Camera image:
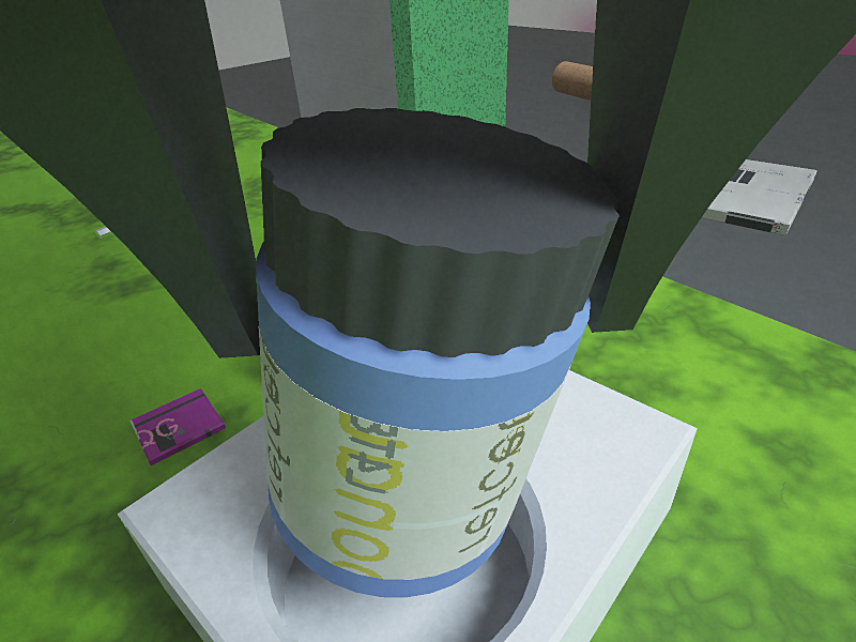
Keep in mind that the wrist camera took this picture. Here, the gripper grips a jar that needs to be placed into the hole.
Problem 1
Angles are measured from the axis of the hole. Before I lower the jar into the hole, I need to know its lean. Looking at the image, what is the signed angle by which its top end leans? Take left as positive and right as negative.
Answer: -11°
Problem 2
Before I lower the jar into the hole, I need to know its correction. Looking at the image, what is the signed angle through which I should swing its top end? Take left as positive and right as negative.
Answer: 11°
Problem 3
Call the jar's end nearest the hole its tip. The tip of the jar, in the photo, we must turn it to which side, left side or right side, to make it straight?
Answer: right
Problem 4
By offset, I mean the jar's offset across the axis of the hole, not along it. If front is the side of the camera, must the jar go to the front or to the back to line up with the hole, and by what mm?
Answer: To the front, 5.4 mm.
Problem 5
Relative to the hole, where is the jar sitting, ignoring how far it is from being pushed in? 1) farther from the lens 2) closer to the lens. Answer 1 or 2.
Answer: 1
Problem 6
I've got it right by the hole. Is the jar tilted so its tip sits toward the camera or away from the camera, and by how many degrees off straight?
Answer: Tip away from the camera, 3°
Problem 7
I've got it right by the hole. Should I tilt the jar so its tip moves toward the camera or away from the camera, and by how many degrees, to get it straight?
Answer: Tip toward the camera, 3°
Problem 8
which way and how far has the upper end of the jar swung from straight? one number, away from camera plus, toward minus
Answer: -3°
